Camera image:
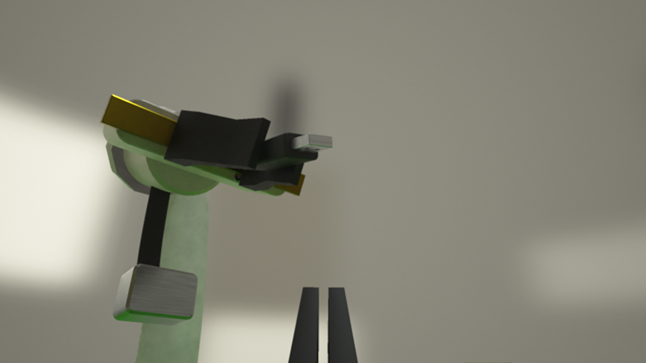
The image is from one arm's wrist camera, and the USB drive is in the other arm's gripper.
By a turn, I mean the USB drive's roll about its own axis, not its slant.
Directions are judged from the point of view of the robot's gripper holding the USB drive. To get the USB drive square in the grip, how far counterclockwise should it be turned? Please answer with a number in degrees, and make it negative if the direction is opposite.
+16
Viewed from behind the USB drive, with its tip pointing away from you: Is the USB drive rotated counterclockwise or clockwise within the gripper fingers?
Clockwise
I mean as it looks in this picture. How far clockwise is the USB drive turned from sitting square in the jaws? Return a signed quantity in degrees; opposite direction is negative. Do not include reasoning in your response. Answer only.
-16
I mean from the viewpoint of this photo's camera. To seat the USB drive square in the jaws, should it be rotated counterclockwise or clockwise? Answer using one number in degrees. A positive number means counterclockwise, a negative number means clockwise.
-16
